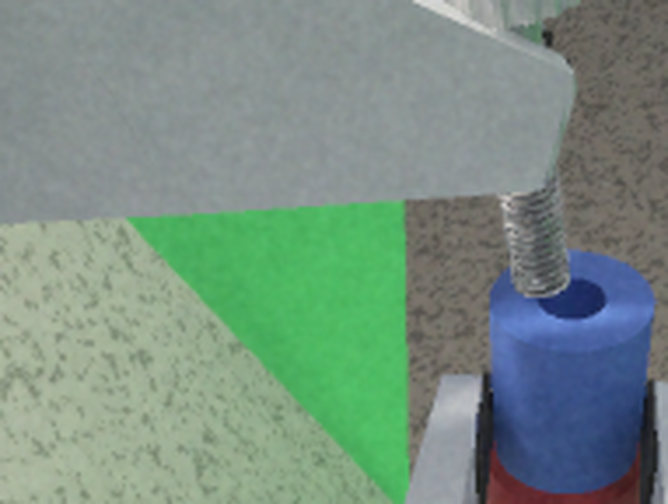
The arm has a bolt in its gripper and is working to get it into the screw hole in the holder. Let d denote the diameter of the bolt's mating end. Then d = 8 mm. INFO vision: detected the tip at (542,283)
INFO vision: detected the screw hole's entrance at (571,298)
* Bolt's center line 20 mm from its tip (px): (523,145)
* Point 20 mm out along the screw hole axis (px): (577,164)
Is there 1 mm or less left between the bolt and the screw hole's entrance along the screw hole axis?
Yes
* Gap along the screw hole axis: 0.8 mm
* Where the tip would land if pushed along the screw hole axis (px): (541,288)
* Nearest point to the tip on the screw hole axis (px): (572,293)
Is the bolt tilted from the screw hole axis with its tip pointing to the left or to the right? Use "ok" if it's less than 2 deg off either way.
Right
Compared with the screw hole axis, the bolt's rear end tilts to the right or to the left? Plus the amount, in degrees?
Left, 7 deg
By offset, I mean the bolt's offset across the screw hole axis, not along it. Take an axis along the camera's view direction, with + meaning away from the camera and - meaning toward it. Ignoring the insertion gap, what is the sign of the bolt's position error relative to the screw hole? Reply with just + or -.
+
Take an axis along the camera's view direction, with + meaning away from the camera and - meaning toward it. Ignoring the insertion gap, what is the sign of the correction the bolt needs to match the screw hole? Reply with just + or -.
-
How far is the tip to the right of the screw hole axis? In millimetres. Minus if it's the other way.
-4.1
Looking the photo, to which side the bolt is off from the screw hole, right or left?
Left
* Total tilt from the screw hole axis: 8 deg
